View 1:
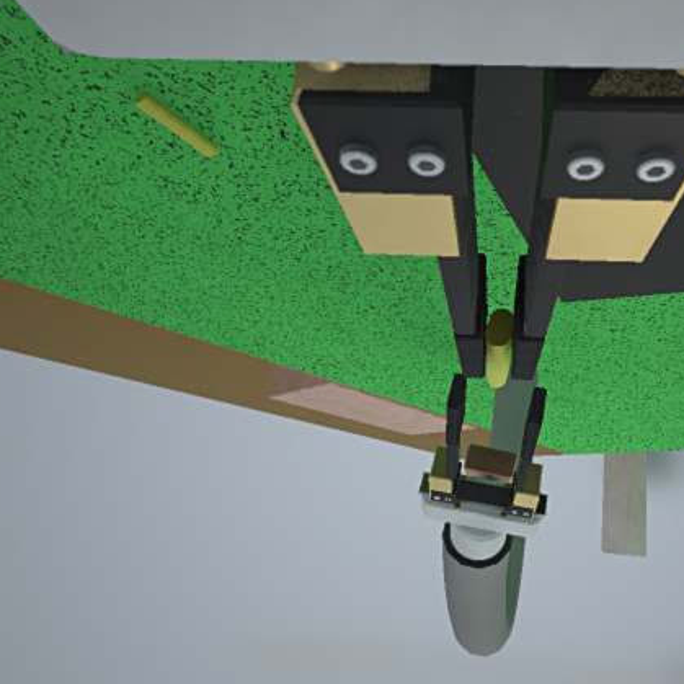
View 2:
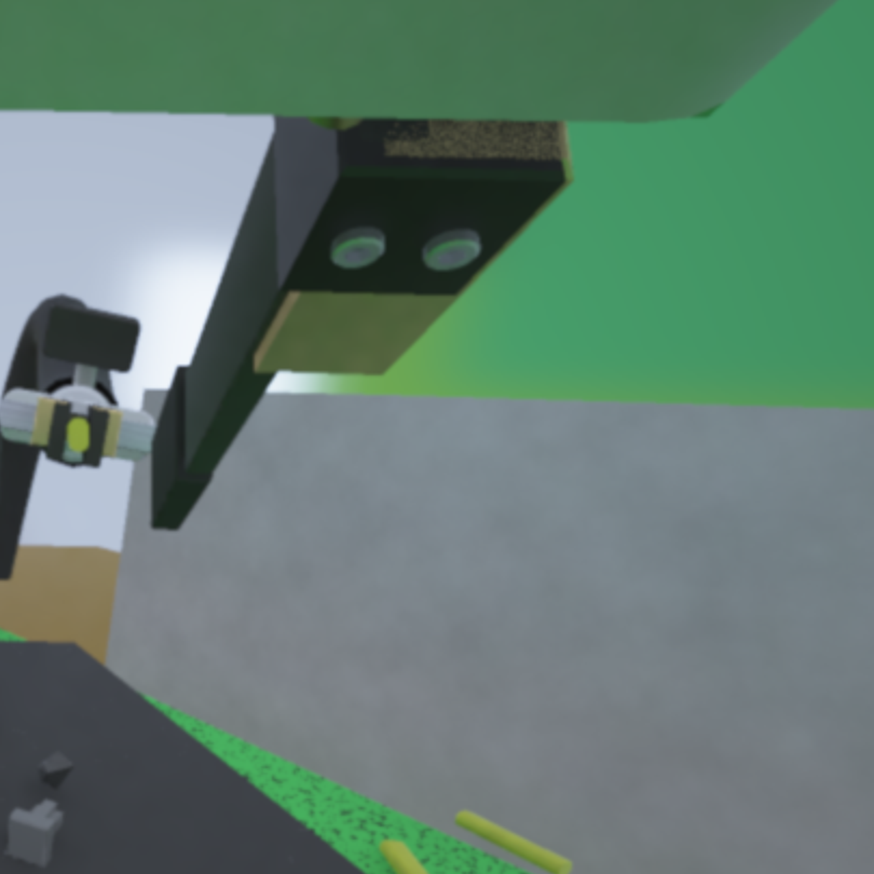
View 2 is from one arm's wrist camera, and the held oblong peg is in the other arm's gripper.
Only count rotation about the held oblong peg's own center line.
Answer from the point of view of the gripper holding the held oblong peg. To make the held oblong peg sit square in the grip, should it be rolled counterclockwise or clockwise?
counterclockwise

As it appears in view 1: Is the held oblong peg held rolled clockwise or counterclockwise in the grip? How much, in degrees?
12° clockwise
